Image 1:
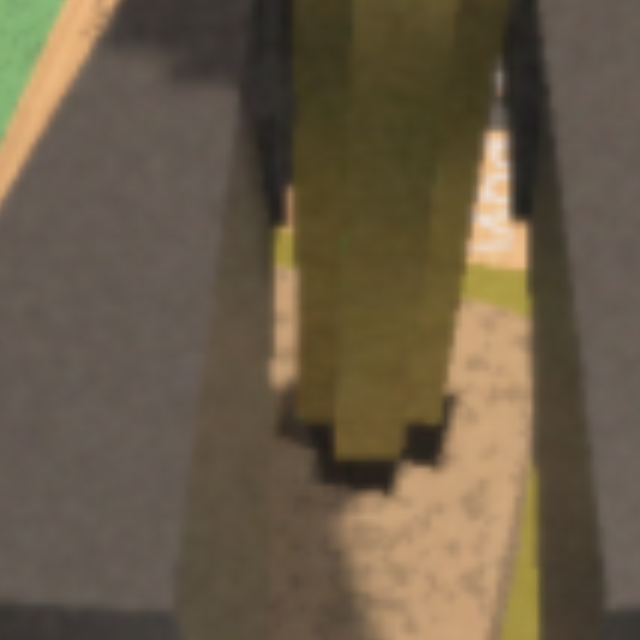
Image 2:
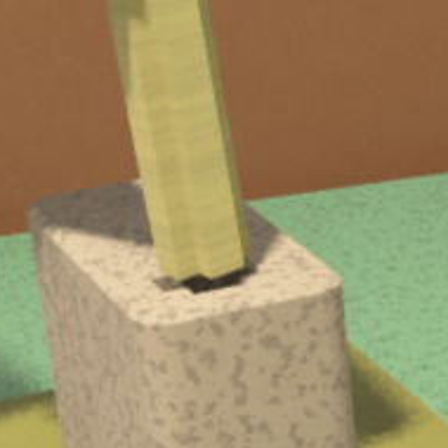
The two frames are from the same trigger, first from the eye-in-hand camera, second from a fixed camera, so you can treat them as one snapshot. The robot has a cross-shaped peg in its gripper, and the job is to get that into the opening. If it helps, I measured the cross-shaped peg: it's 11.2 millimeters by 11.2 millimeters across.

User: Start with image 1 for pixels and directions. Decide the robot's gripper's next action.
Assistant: Swing the cross-shaped peg's top 3.7° left, pivoting on its lower end. Turn it 12.4° clockwise, as seen from its top. Move the cross-shaped peg 1 mm towards the camera. Then guide it straight in.
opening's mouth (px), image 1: [367, 415]
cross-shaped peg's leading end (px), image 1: [368, 393]
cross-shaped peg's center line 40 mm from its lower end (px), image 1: [391, 92]
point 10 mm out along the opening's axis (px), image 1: [362, 355]
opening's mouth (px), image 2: [203, 273]
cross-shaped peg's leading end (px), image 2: [205, 262]
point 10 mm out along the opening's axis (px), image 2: [195, 200]
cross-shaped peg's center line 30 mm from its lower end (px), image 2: [163, 38]
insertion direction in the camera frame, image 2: [0.04, 0.88, 0.48]
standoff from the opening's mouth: 2 mm
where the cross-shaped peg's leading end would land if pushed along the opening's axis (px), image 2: [207, 275]
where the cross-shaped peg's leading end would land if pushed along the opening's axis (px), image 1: [369, 403]
